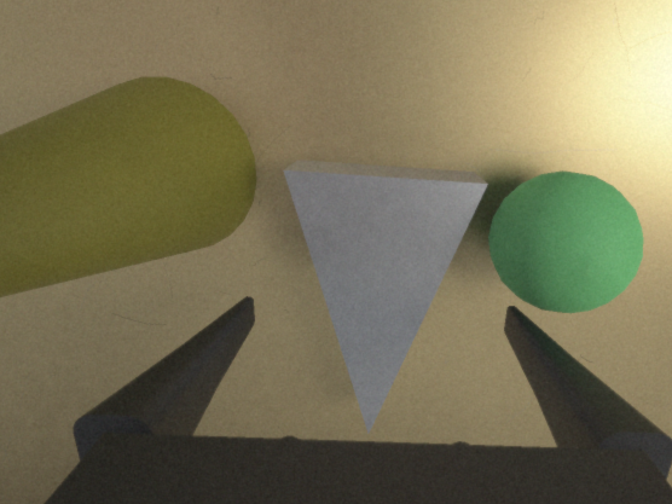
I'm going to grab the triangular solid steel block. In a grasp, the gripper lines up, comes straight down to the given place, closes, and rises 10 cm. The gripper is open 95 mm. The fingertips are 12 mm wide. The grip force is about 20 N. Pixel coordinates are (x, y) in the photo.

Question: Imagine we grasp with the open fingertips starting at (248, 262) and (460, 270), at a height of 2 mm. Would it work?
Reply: Yes.
